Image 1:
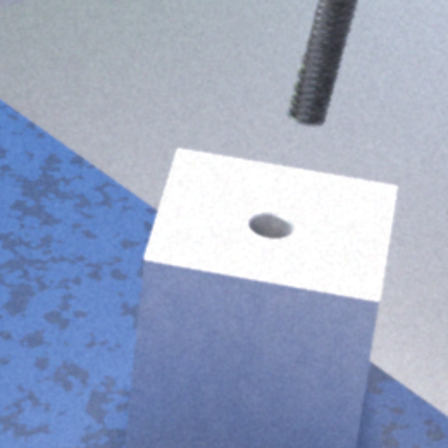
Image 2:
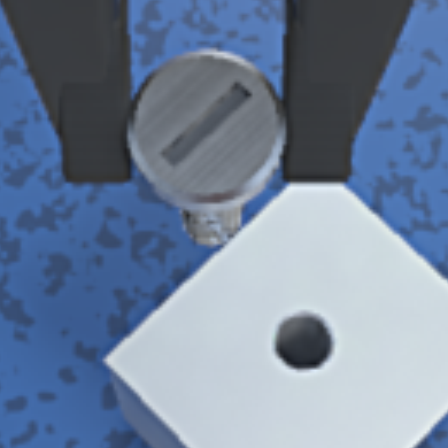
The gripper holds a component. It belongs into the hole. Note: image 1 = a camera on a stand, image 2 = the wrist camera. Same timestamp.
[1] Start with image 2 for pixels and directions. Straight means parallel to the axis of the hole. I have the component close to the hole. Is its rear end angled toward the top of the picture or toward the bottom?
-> Bottom
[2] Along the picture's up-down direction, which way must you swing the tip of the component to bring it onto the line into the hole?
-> Downward
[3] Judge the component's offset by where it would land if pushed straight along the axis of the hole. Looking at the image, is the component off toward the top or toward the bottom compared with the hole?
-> It's off toward the top of the image.
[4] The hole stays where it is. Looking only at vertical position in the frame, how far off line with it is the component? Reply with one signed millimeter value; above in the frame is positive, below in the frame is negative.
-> +8 mm
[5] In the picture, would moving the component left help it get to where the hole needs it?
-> No
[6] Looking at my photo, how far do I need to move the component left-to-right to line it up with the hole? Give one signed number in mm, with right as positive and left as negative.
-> +15 mm
